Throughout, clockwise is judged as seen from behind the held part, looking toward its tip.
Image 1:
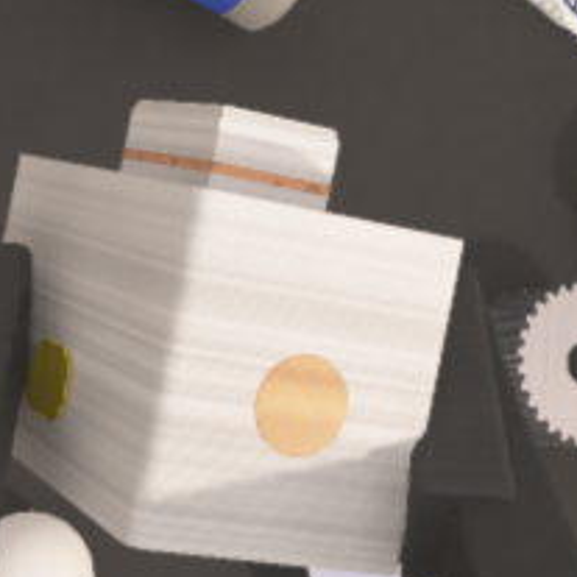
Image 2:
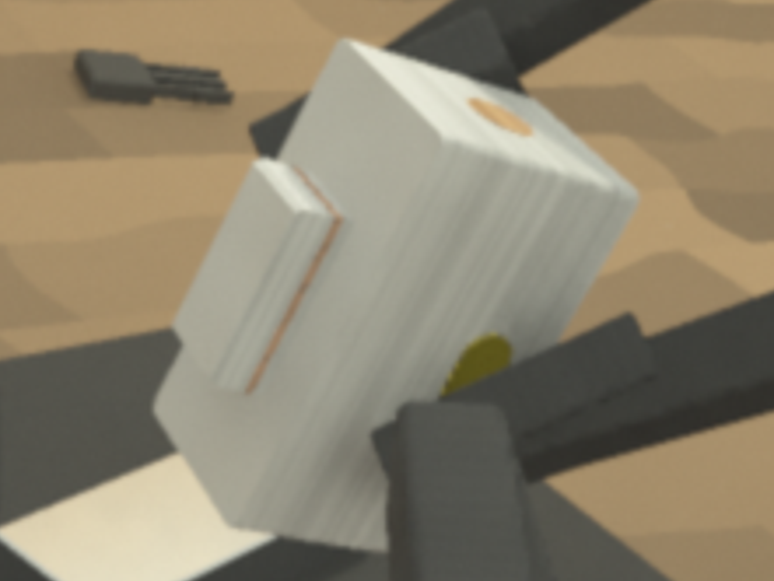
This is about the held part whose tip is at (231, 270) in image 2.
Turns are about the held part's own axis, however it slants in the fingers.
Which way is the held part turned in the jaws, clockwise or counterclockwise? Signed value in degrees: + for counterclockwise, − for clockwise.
-23.2
